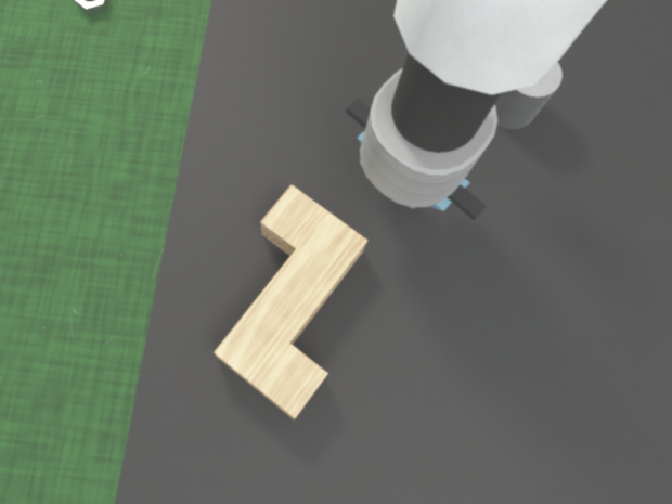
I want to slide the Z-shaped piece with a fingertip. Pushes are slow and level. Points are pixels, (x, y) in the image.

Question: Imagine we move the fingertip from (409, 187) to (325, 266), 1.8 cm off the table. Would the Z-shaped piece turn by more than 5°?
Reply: No
